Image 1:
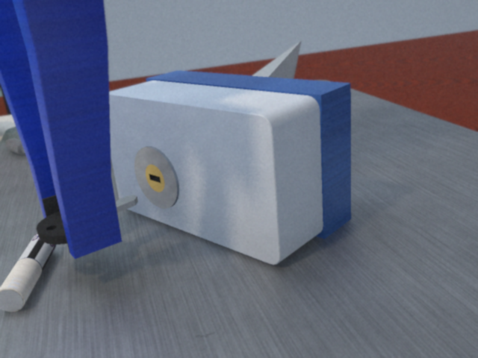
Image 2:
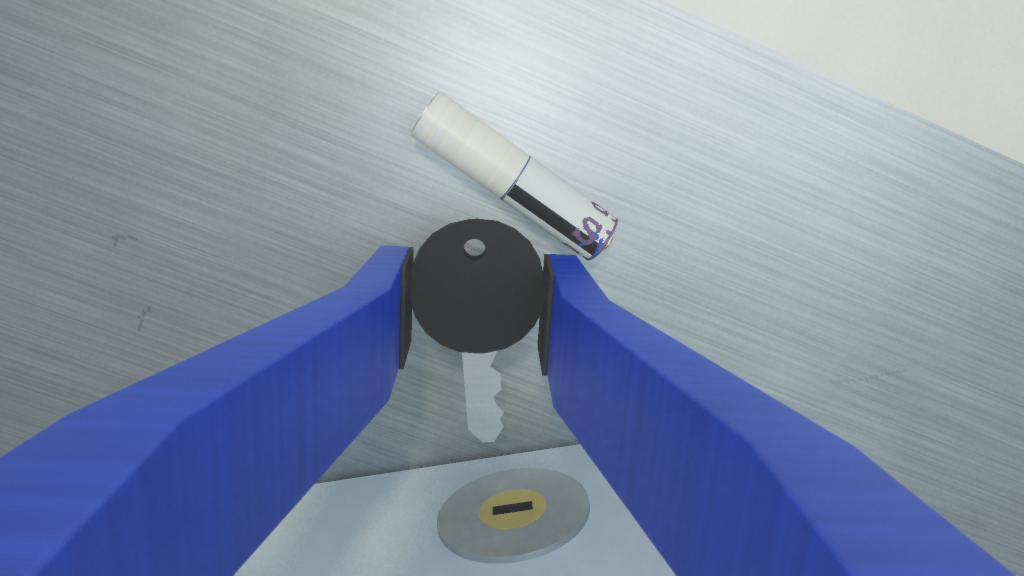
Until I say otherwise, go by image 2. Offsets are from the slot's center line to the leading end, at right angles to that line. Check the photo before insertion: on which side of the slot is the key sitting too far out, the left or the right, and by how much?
The left, 2 mm
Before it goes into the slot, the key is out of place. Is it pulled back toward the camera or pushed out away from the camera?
Pushed out
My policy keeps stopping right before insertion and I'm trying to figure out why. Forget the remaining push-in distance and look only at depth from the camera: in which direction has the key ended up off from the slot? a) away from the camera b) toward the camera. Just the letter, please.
a
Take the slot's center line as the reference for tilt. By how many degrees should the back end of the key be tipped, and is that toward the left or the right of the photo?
5°, toward the left.
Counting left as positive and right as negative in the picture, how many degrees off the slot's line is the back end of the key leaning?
-5°
